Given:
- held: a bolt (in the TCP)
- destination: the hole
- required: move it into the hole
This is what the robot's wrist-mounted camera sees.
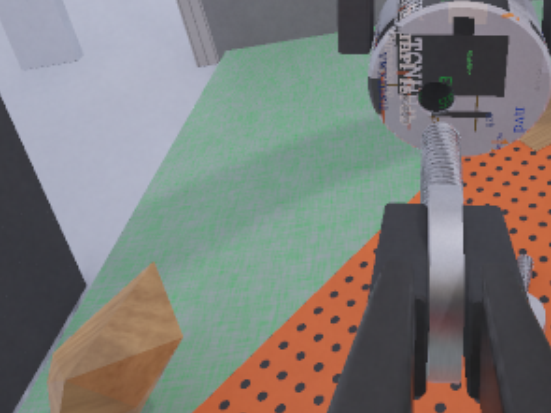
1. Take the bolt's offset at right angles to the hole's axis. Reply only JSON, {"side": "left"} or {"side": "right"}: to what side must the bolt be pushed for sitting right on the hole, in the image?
{"side": "left"}
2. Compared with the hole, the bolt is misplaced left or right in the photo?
Right
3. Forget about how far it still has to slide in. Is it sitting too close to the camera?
No
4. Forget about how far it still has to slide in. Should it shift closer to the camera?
Yes
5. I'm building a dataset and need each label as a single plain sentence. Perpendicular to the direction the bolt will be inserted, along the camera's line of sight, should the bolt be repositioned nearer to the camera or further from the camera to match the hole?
It should be repositioned nearer to the camera.
